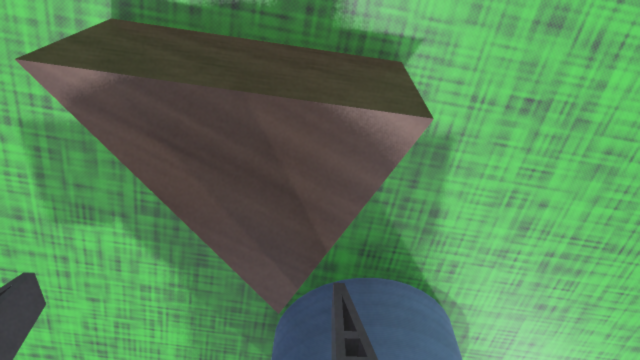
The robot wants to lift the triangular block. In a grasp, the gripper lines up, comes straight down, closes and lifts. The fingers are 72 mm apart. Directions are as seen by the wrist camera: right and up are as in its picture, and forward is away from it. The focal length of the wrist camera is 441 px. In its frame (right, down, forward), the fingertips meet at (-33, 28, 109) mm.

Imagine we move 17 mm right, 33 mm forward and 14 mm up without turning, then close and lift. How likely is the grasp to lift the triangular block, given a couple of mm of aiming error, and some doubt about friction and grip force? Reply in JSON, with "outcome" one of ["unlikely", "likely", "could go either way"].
{"outcome": "could go either way"}

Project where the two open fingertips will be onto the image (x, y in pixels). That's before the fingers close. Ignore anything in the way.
(158, 220) and (382, 227)

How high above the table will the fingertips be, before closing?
2 mm

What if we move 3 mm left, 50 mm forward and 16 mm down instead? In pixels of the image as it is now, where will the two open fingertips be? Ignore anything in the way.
(119, 300) and (319, 306)

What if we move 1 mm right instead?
(45, 288) and (337, 298)
